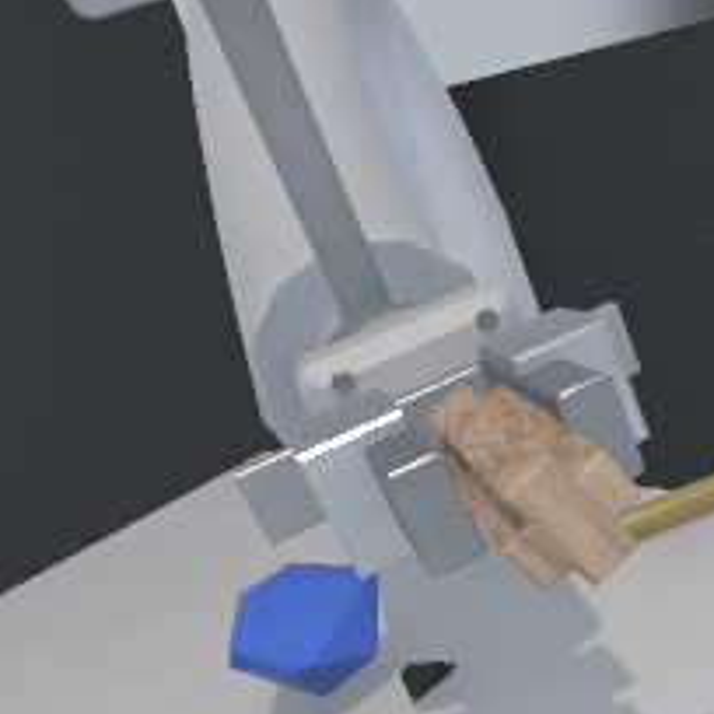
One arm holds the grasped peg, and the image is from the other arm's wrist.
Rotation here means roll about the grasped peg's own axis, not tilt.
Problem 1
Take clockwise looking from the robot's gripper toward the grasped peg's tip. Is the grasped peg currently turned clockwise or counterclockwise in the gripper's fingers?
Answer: Clockwise
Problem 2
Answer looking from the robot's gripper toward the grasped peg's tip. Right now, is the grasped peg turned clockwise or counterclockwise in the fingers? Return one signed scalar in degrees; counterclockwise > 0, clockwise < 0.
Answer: -20.8
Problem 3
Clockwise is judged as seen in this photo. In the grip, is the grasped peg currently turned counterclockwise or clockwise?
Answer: Counterclockwise
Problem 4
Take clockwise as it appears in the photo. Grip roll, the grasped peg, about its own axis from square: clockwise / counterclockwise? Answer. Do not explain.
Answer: Counterclockwise
